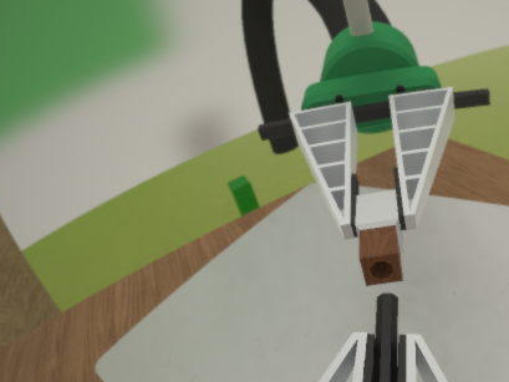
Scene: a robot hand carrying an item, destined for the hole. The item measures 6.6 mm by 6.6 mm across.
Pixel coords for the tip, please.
(387,299)

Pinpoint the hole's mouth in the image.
(381,270)

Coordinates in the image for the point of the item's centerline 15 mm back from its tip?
(386,337)

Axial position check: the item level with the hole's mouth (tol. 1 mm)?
No

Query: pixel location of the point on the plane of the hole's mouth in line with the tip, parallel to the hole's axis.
(385,264)

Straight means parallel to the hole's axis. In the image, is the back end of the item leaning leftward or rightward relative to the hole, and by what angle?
Leftward, 4°

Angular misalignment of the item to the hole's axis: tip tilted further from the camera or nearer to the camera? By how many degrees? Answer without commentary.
5° nearer

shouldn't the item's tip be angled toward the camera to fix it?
no

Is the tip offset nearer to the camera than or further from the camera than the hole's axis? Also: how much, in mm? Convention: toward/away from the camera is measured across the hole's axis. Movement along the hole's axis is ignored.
2.7 mm nearer

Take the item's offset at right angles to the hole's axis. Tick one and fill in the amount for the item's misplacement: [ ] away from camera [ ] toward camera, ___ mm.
Toward camera, 2.7 mm
